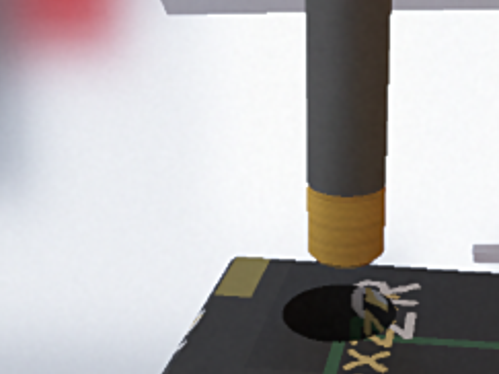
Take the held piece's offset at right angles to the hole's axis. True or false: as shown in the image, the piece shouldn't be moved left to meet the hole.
False
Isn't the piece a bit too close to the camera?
No
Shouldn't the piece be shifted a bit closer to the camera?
Yes
